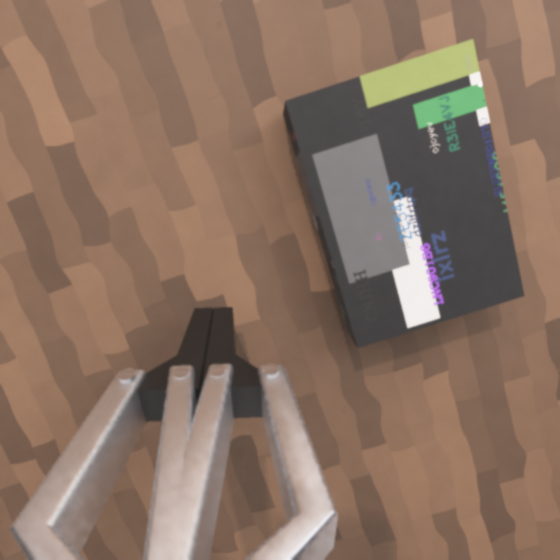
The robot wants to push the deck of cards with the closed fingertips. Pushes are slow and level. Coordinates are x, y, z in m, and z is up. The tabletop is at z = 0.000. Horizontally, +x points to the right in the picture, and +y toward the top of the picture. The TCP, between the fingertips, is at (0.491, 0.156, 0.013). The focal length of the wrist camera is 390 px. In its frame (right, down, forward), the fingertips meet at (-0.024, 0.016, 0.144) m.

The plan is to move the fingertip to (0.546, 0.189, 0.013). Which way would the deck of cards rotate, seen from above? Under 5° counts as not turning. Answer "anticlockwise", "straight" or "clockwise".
straight

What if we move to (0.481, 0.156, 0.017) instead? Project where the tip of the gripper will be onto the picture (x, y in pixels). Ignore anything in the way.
(185, 325)
